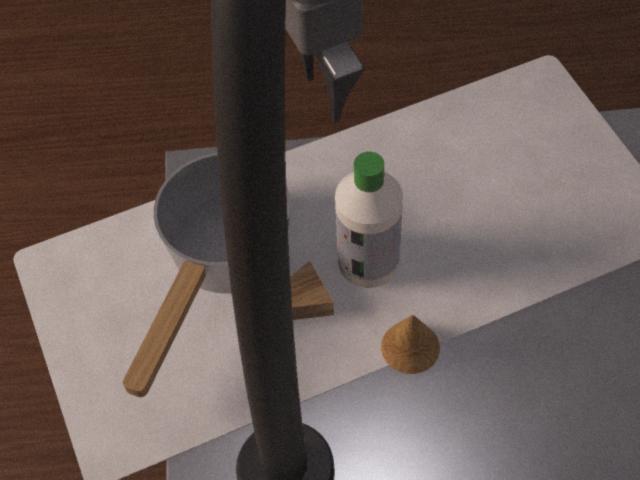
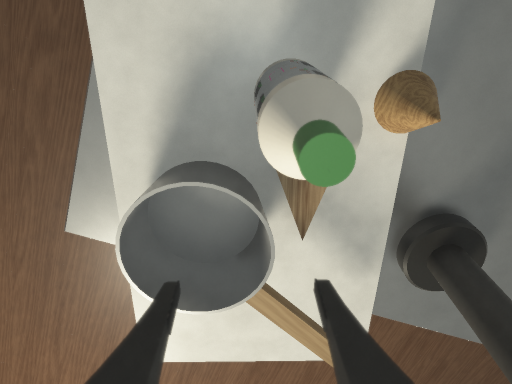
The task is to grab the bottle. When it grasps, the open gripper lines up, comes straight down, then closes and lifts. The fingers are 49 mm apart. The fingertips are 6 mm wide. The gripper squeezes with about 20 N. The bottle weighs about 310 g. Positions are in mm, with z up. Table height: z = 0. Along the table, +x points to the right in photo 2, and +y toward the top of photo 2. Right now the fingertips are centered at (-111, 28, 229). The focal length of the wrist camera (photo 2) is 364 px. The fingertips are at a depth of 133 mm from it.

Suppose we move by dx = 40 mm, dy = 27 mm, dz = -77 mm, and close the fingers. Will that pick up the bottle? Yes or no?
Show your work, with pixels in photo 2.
Open fingertips: (275, 148) and (367, 147)
Their height above the table: 152 mm
Way in: clear.
The fingers overlap it by 17 mm from their tips.
Width at the pads: 27 mm
Once gripped, the pads press on it head-on.
Weight: about 310 g
Center of mass: (299, 113), 2 mm horizontally from the middle of where it's gripped
The pads can hold that.
Answer: Yes

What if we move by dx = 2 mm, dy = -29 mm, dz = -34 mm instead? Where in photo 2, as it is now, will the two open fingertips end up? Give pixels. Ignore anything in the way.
(200, 287) and (301, 285)

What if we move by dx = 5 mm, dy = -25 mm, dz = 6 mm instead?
(197, 349) and (326, 347)

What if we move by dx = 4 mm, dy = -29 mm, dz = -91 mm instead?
(214, 227) and (292, 226)
